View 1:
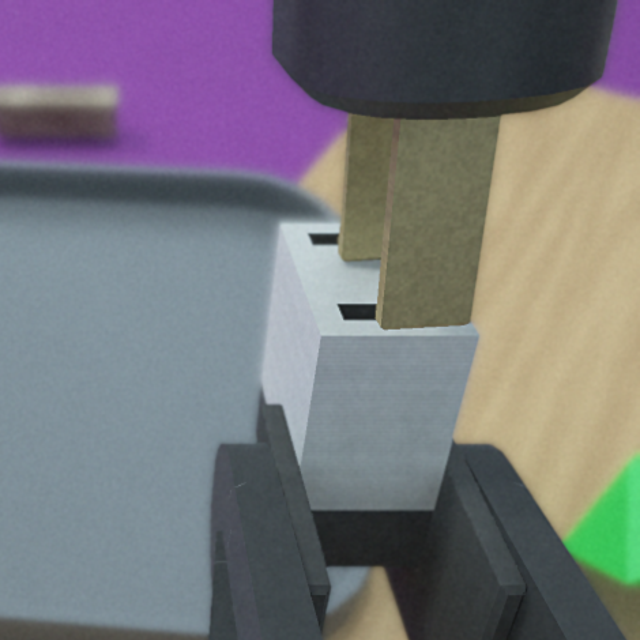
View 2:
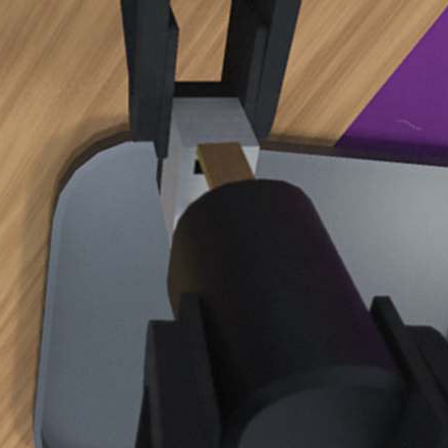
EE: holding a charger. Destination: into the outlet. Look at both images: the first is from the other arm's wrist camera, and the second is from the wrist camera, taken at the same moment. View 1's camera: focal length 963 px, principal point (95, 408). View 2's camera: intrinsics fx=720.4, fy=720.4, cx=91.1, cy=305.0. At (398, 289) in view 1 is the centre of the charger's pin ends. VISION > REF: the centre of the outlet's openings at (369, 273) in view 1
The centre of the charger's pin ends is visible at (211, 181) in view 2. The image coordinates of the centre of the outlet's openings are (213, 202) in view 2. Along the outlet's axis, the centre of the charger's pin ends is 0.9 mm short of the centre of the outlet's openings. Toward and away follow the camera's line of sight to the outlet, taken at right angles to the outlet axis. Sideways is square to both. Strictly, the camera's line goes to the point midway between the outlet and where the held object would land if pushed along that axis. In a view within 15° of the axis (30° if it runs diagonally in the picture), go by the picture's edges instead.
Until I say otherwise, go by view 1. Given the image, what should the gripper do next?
Tilt the charger's tail end 5 degrees to the right and 3 degrees toward the viewer, pivoting on its tip. Shift the charger 2 mm to the left and 4 mm away from the viewer. Then slide it straight in.
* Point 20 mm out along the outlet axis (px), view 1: (417, 13)
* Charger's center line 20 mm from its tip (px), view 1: (427, 11)
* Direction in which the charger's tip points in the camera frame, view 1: [0.06, 0.86, 0.51]
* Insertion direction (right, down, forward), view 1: [0.00, 0.82, 0.58]
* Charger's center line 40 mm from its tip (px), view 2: (287, 386)
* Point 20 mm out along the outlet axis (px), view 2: (237, 281)
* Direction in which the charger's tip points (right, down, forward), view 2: [-0.10, -0.71, 0.69]
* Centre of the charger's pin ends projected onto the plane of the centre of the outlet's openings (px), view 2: (210, 178)
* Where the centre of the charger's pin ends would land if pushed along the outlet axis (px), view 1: (396, 299)
